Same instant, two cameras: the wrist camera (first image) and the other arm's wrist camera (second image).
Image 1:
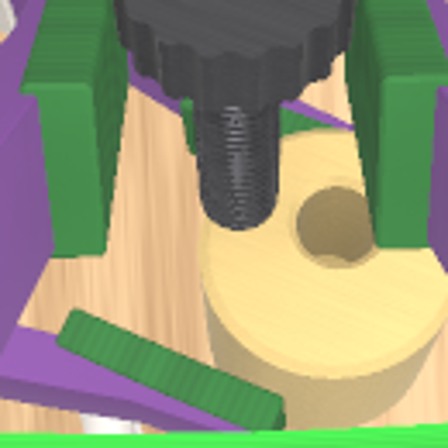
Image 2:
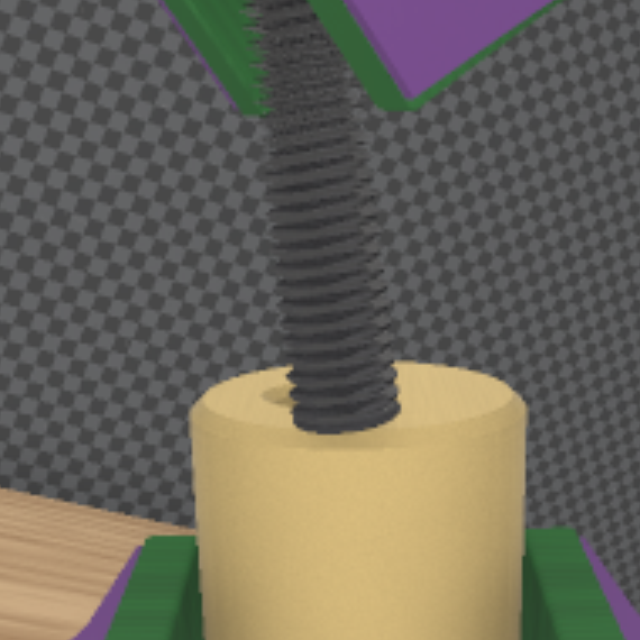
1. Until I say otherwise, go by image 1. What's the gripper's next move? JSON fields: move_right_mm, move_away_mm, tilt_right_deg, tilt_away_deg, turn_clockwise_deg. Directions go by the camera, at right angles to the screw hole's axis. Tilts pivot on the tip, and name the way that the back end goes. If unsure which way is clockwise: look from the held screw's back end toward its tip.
{"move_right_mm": 15.2, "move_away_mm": -2.5, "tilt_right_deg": 0, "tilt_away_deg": -6, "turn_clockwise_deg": 0}
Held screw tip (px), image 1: (238, 197)
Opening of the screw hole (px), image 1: (338, 222)
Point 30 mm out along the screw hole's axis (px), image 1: (353, 138)
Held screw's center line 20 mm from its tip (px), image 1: (237, 128)
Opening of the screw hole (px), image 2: (325, 393)
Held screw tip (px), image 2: (347, 418)
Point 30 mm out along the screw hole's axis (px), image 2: (320, 139)
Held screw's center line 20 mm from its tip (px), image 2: (324, 232)
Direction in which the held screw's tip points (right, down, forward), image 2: [0.10, 0.92, 0.38]
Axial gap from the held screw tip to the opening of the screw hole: 0.7 mm
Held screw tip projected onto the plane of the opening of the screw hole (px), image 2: (347, 424)
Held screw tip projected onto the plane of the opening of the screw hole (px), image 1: (238, 199)

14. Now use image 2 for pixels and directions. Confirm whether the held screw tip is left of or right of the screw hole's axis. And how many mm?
2.4 mm right

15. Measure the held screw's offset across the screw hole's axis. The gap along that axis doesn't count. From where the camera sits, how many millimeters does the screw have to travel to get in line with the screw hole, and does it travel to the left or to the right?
2.4 mm, to the left
